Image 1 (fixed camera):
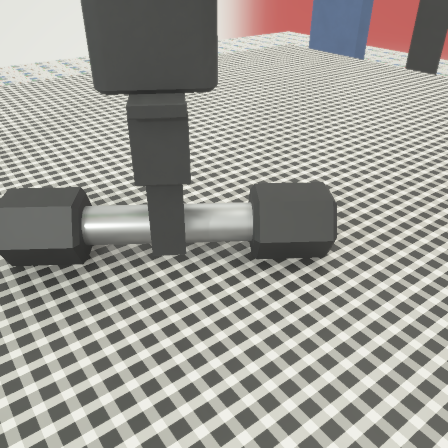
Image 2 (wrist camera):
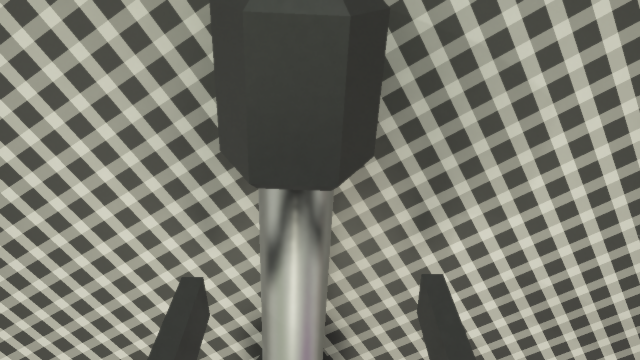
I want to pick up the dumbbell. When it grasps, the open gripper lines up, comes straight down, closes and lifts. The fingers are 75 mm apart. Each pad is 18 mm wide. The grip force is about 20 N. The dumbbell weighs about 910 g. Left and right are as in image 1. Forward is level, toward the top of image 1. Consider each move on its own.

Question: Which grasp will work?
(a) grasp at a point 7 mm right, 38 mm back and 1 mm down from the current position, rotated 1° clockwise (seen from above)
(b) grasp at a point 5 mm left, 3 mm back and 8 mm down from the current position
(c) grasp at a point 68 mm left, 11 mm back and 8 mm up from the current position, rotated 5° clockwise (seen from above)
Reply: (b)

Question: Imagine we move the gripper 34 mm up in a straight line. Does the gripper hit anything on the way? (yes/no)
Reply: no

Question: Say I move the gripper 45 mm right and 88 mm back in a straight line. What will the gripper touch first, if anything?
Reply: The dumbbell

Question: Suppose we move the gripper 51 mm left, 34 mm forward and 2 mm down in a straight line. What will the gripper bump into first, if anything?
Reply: The dumbbell

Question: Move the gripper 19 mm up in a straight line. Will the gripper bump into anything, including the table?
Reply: No.

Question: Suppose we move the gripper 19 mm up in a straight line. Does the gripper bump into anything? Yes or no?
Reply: No
